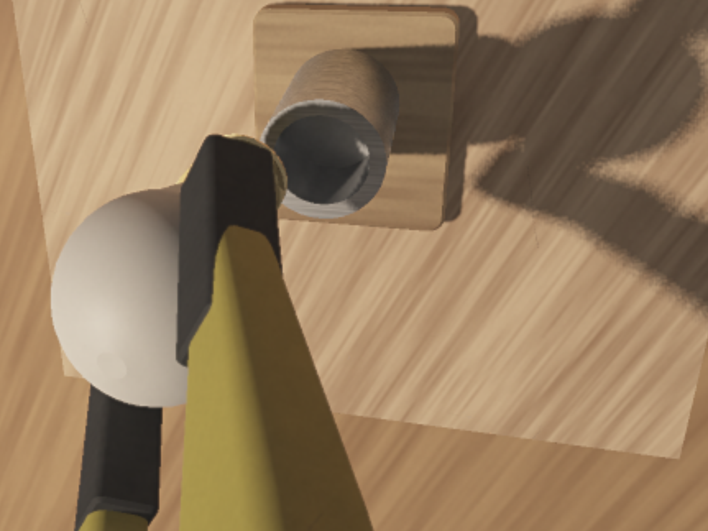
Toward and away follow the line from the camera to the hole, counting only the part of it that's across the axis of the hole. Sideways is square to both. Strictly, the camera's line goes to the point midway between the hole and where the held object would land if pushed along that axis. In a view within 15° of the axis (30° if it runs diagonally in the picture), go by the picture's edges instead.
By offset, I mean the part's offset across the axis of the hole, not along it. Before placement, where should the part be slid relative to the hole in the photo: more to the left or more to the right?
It should be slid more to the right.
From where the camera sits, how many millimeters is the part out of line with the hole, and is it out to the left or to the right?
9.4 mm, to the left
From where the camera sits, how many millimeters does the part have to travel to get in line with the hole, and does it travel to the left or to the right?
9.4 mm, to the right
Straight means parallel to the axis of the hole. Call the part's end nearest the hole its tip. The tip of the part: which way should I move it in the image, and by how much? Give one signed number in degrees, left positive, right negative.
4°
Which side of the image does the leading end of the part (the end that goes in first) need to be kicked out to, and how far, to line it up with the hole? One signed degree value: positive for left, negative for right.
4°
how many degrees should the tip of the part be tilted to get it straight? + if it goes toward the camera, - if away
-8°
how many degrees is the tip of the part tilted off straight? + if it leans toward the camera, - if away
+8°
